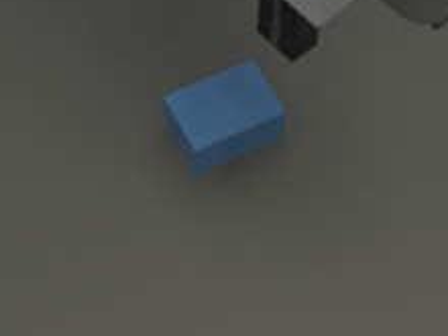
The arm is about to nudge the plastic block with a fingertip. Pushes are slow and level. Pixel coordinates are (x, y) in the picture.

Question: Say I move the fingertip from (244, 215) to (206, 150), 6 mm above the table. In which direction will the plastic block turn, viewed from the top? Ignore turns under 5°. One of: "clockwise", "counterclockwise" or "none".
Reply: clockwise
